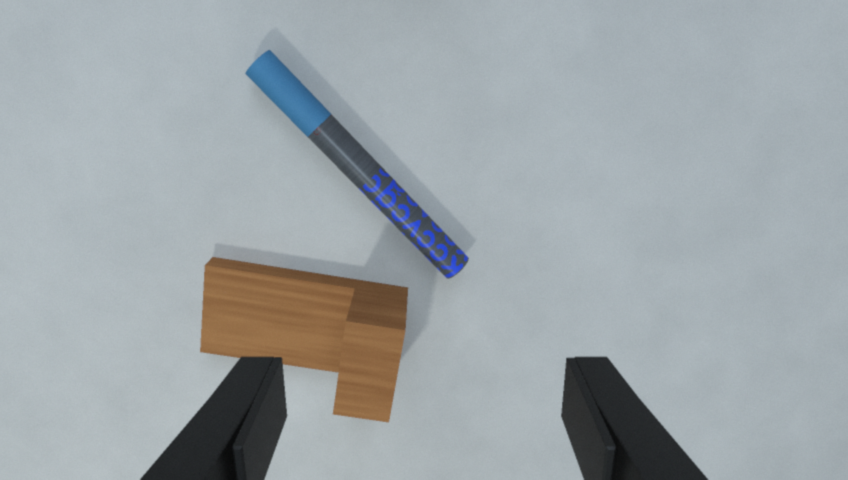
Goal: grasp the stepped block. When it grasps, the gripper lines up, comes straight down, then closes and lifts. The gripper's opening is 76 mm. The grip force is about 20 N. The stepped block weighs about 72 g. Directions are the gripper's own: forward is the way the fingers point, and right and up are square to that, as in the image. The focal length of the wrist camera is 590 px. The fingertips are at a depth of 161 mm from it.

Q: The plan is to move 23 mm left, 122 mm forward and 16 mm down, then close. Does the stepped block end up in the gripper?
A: No
